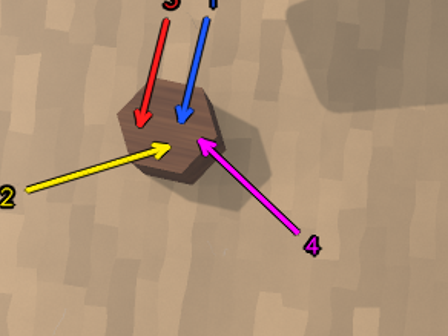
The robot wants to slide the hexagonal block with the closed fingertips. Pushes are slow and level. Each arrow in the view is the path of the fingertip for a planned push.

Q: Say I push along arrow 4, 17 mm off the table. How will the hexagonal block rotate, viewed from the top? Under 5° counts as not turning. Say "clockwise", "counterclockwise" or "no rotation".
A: counterclockwise
